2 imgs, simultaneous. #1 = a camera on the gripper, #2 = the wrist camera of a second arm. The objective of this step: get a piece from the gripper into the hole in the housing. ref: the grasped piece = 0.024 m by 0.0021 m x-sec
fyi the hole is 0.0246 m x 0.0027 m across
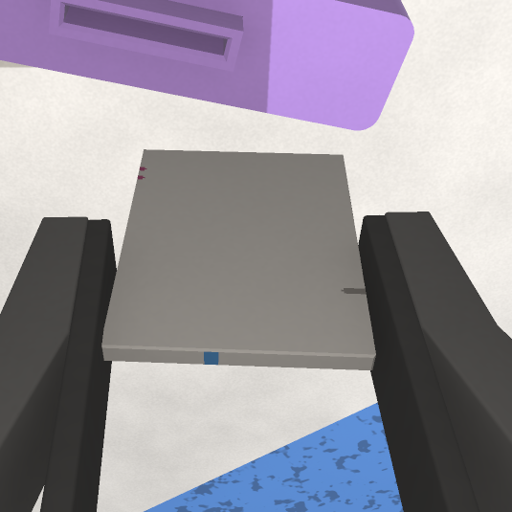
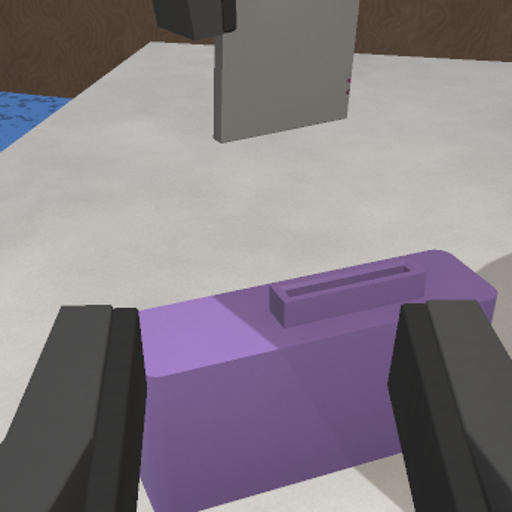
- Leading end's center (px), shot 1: (242, 158)
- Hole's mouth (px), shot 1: (145, 32)
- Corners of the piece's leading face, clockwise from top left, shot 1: (143, 148), (343, 153), (340, 168), (145, 163)
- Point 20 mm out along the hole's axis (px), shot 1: (134, 99)
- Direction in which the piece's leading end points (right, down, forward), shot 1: [0.05, -0.66, 0.75]
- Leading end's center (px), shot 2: (282, 128)
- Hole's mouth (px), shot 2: (349, 278)
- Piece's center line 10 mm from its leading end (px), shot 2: (286, 62)
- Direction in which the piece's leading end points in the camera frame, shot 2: [-0.03, 0.82, 0.57]
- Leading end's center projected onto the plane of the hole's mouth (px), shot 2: (279, 295)
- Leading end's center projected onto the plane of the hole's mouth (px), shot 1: (237, 47)

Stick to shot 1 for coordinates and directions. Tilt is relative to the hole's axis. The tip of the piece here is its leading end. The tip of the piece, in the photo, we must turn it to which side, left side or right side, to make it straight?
left

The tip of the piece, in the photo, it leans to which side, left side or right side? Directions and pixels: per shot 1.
right

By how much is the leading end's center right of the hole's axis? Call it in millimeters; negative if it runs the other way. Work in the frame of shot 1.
14.0

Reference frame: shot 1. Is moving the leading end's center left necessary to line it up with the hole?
Yes

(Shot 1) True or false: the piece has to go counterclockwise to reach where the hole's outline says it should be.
False.

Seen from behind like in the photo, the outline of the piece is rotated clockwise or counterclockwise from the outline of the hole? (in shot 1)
counterclockwise

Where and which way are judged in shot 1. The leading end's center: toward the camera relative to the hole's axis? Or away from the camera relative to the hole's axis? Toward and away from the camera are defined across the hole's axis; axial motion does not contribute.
Away

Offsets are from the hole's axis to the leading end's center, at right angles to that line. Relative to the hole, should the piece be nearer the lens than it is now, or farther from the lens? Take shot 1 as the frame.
Nearer

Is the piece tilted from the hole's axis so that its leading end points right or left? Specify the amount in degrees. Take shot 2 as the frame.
2.5° left

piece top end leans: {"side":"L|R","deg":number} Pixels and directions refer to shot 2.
{"side":"R","deg":2.5}
